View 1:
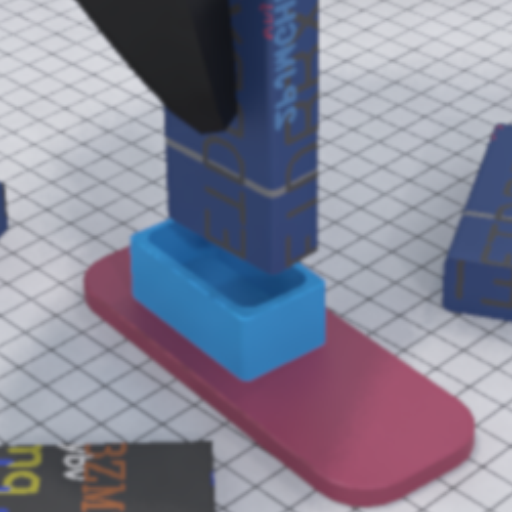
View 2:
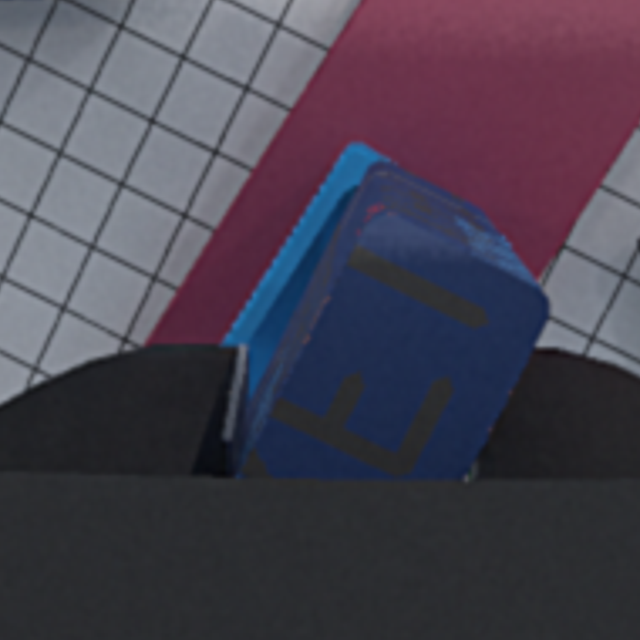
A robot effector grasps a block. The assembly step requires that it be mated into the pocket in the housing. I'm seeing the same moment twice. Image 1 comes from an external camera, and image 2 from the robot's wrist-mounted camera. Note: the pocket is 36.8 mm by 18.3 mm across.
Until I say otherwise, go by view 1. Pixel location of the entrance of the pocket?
[225, 257]
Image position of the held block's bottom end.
[241, 231]
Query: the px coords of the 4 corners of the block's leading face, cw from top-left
[163, 215], [212, 190], [322, 248], [273, 276]
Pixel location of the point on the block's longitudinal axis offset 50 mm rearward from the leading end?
[237, 19]
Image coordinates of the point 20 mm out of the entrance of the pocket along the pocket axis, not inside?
[223, 178]
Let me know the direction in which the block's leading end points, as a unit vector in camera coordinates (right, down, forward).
[0.05, 0.88, 0.48]
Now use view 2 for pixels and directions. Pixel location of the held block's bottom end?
[365, 318]
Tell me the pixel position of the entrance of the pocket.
[338, 346]
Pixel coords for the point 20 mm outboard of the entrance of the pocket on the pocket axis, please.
[334, 380]
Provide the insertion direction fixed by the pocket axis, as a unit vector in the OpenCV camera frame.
[-0.03, -0.08, 1.00]
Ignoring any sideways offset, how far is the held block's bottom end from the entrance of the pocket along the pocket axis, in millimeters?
9.4 mm
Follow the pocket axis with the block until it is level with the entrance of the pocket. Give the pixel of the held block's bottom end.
[365, 305]
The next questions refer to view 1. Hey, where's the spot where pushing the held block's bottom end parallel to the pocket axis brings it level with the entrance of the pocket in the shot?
[242, 269]
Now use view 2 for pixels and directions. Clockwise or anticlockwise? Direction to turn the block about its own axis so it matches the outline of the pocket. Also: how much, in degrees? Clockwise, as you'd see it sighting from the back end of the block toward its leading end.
clockwise, 6°
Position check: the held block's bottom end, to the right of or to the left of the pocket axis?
right
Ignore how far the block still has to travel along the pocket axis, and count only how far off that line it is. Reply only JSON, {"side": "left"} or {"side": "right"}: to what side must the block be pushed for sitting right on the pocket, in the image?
{"side": "left"}
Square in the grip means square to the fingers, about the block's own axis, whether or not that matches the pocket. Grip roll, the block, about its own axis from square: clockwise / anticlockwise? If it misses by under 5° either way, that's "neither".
clockwise
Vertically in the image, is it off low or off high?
High
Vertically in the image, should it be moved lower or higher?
Lower
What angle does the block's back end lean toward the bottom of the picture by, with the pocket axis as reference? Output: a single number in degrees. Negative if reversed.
0
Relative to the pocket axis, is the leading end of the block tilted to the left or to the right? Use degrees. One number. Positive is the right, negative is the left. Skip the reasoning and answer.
0
